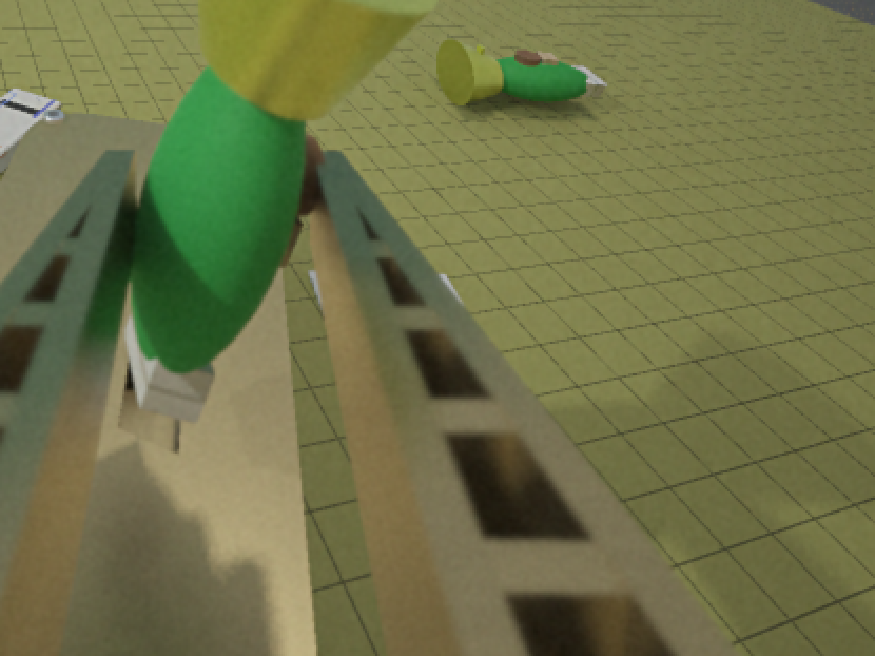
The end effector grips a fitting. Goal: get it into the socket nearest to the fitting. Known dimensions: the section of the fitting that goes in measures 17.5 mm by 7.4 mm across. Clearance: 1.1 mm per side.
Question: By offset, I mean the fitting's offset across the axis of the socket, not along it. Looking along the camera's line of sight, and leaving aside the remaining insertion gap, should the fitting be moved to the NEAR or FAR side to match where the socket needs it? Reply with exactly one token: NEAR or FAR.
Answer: FAR

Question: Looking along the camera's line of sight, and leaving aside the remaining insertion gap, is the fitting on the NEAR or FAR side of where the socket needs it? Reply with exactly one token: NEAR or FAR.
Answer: NEAR

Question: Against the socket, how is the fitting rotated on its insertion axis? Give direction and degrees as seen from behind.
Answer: Anticlockwise 17.0°

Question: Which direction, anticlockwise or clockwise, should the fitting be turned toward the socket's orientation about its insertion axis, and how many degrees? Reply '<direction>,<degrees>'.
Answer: clockwise,17.0

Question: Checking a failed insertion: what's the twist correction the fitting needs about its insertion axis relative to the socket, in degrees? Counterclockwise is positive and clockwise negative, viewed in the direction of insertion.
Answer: -17.0°

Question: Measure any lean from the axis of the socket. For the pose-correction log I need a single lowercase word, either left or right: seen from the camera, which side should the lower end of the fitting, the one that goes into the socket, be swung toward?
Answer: right

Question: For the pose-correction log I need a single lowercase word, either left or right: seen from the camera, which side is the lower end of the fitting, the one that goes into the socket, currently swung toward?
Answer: left

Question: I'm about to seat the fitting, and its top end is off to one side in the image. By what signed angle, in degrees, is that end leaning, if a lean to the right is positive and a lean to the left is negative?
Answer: 8.4°
